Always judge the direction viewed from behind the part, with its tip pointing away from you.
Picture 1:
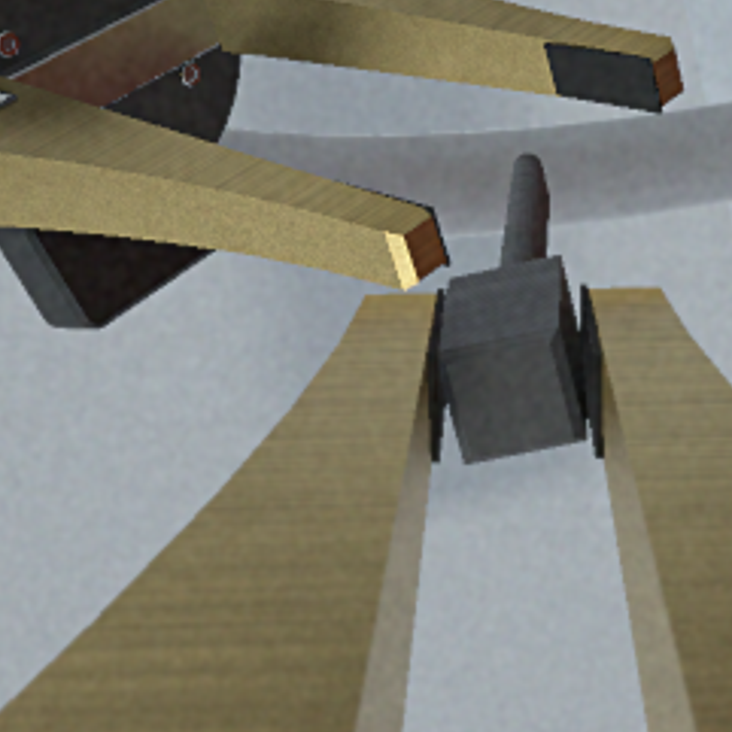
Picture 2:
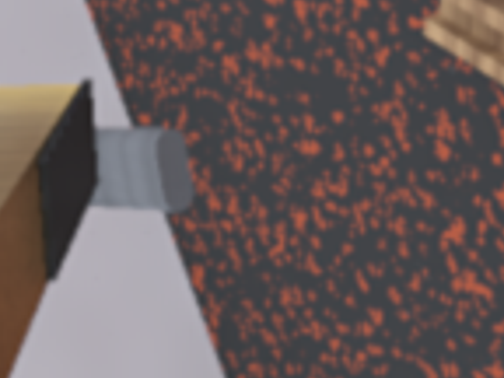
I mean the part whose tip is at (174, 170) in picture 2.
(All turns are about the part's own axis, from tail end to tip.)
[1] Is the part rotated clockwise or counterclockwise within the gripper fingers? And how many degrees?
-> 12° counterclockwise
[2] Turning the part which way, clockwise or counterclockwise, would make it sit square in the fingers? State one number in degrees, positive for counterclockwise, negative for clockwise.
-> -12
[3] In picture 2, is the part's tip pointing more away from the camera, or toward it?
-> toward
